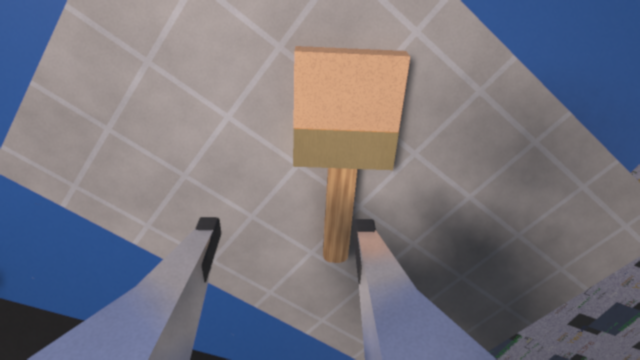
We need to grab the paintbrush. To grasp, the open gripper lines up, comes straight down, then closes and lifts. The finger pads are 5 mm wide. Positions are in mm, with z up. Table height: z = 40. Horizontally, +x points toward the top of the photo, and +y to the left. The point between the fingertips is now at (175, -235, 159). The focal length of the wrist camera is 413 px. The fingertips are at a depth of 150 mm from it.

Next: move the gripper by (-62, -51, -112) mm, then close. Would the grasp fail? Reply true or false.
true
